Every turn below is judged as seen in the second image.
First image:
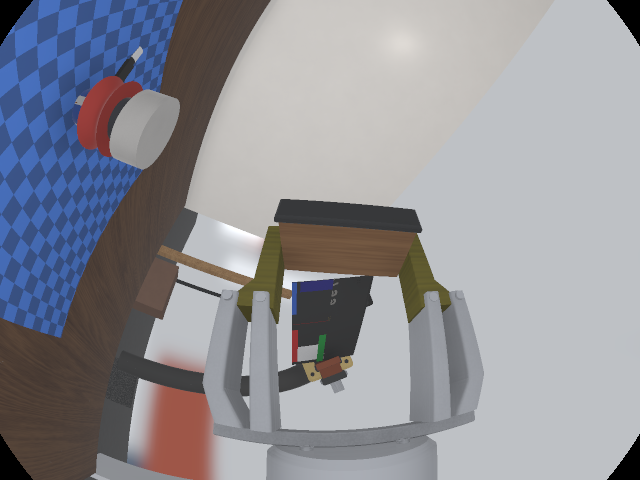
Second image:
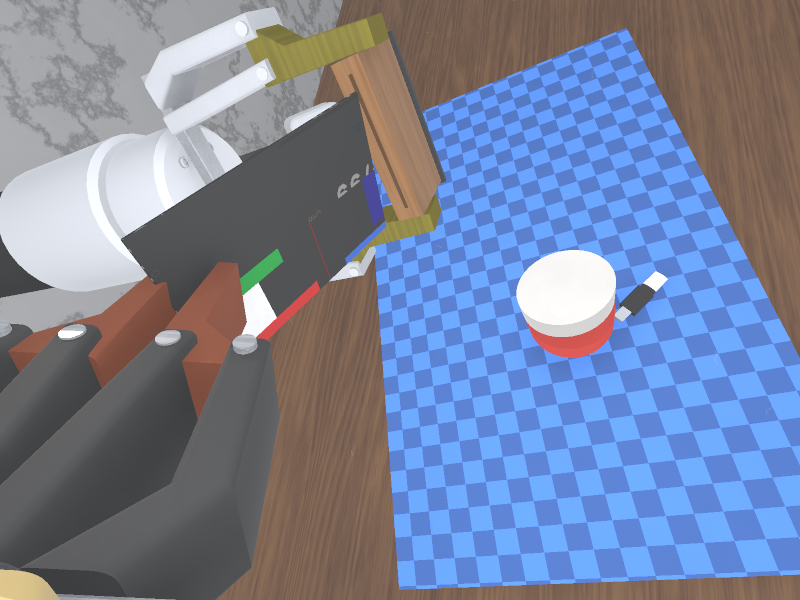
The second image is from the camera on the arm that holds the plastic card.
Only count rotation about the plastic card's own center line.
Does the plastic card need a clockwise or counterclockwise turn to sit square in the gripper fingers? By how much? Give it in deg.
14.4° clockwise
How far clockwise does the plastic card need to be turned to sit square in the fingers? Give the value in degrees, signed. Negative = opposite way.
14.4
